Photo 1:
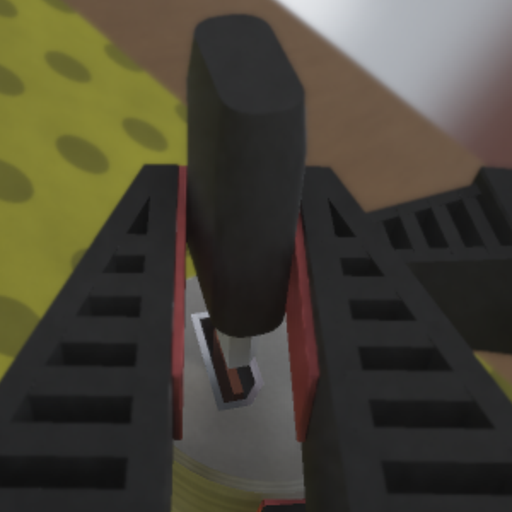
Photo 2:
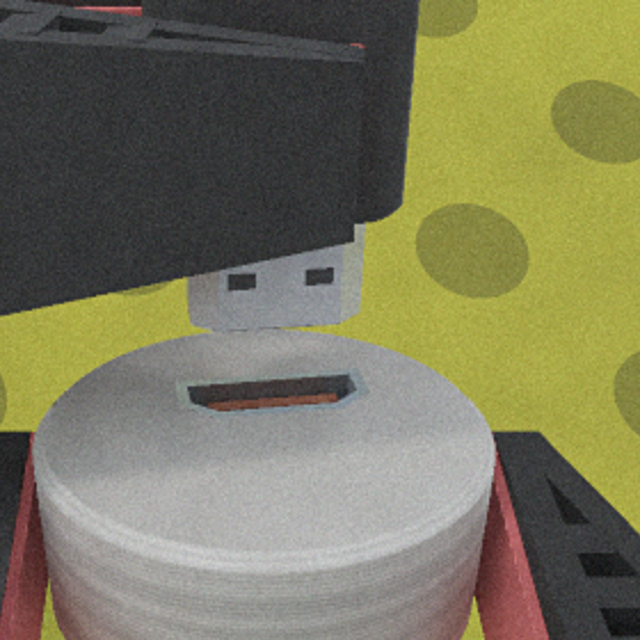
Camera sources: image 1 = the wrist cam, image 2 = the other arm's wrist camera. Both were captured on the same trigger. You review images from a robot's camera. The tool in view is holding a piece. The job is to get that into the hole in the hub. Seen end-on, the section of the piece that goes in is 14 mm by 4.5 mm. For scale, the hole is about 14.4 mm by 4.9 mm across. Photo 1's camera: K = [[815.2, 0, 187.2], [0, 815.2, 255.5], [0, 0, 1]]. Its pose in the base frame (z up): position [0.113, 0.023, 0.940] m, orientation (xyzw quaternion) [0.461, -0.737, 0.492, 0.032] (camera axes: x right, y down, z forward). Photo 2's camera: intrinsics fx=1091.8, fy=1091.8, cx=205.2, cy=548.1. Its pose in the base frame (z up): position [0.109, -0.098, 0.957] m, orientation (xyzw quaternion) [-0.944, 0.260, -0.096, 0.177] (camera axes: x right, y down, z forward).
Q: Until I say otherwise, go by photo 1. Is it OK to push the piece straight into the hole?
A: Yes. It's lined up and straight, so slide it straight in.
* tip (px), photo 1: [231, 323]
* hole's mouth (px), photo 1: [228, 356]
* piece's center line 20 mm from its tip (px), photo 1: [237, 213]
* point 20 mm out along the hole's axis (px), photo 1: [234, 256]
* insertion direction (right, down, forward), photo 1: [0.00, 0.68, 0.73]
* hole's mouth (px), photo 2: [273, 393]
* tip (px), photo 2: [274, 318]
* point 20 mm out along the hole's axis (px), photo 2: [277, 157]
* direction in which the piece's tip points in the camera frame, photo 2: [0.02, 0.81, 0.59]
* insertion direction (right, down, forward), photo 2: [0.02, 0.81, 0.59]
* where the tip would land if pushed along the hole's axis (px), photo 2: [273, 394]
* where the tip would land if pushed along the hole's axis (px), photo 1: [229, 356]
